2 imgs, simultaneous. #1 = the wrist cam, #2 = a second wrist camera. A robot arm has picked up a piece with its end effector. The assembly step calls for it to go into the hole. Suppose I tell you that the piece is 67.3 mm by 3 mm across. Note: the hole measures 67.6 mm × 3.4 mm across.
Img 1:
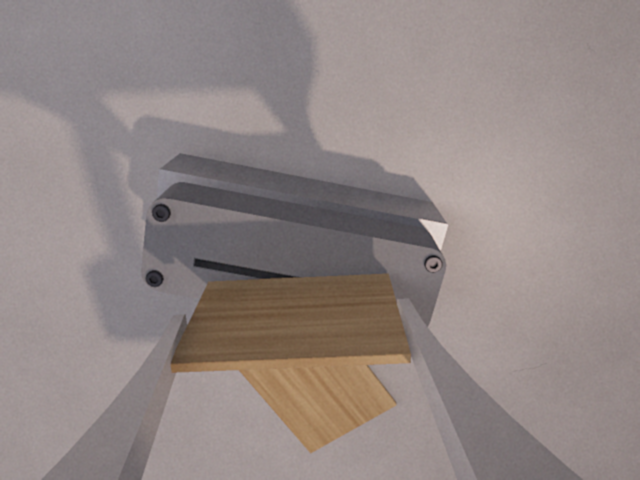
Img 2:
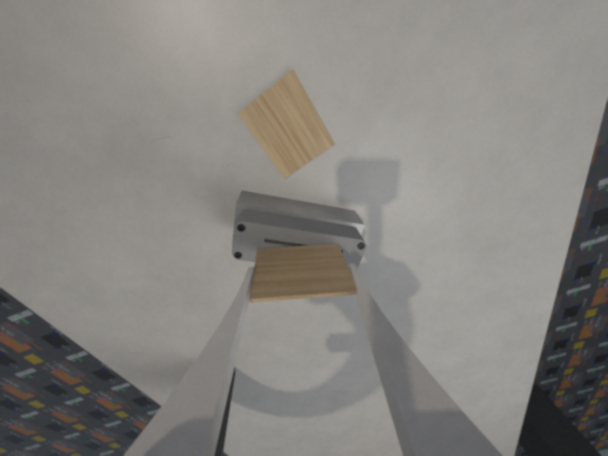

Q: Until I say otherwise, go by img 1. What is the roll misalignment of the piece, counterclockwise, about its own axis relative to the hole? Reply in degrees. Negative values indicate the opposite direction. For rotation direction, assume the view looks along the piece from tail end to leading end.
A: 14
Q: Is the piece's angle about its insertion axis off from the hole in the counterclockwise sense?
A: Yes.
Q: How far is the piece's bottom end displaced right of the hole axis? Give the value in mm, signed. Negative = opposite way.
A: 5.6
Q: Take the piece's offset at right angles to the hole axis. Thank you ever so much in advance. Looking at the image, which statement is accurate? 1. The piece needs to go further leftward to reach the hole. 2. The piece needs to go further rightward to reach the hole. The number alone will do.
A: 1
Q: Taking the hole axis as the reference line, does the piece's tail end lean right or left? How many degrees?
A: 0°
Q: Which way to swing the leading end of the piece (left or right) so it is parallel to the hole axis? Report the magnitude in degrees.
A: 0°
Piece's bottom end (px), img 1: (298, 281)
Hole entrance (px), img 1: (283, 279)
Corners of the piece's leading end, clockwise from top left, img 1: (208, 281), (388, 273), (388, 280), (209, 288)
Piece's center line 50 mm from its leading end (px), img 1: (290, 352)
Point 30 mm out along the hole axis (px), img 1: (277, 316)
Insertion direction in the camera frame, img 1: [0.01, -0.34, 0.94]
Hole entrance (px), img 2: (304, 246)
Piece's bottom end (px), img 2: (298, 247)
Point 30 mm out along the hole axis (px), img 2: (308, 269)
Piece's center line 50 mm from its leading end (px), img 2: (303, 290)
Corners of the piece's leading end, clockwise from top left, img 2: (257, 248), (338, 243), (337, 246), (257, 251)
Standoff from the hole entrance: 1.5 mm
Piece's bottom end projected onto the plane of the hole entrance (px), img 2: (297, 246)
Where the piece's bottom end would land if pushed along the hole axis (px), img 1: (298, 279)
